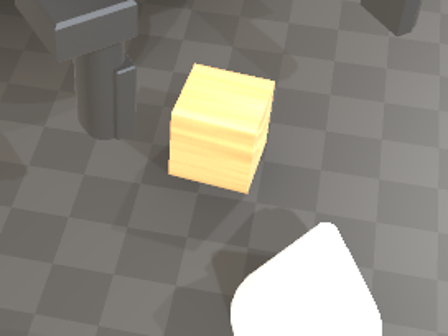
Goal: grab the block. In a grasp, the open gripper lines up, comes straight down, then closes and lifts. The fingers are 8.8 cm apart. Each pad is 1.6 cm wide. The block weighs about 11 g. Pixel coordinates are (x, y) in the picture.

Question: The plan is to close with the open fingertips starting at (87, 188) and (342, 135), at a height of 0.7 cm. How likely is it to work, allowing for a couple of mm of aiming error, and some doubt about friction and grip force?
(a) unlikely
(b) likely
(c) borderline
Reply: b
